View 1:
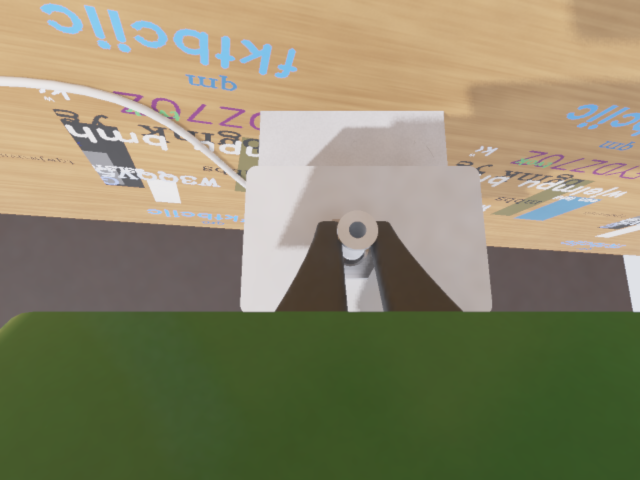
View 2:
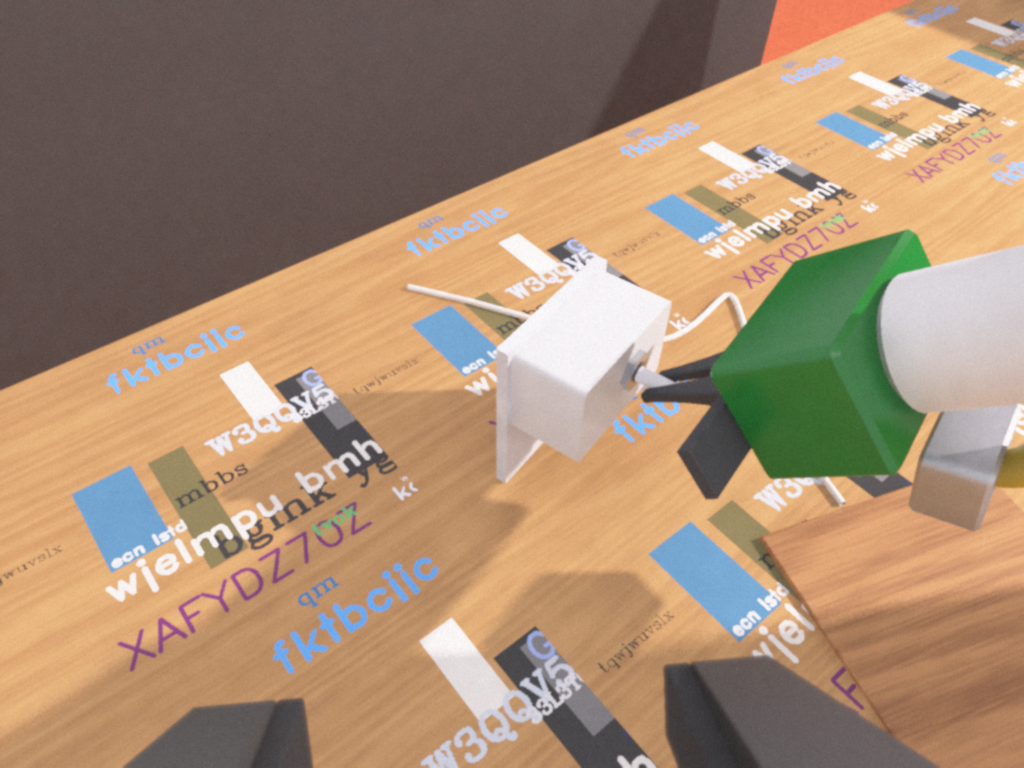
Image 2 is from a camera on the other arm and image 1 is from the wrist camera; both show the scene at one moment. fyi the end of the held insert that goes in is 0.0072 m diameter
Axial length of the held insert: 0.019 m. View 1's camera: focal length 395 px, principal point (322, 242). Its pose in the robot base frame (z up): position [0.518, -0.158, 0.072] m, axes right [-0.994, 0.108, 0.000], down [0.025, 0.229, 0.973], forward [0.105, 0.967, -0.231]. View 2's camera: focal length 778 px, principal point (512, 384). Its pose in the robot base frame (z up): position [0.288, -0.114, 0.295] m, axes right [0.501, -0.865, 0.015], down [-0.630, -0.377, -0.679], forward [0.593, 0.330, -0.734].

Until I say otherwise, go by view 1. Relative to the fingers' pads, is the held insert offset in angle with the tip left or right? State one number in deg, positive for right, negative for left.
-0.1
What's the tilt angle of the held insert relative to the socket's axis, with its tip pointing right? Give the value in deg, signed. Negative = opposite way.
-0.1
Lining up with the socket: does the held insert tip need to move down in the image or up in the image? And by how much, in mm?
0.0 mm
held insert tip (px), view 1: (351, 247)
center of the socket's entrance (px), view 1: (350, 248)
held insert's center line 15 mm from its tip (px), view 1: (356, 234)
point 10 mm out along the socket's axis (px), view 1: (352, 239)
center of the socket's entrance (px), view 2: (637, 372)
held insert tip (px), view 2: (639, 373)
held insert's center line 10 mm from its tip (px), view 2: (659, 383)
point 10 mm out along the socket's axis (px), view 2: (657, 382)
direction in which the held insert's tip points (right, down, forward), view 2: [-0.81, -0.44, 0.39]
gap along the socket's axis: 1.0 mm
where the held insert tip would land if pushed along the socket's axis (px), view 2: (637, 372)
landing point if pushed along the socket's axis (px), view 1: (351, 248)
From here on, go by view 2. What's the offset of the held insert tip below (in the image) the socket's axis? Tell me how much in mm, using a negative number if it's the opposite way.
0.3
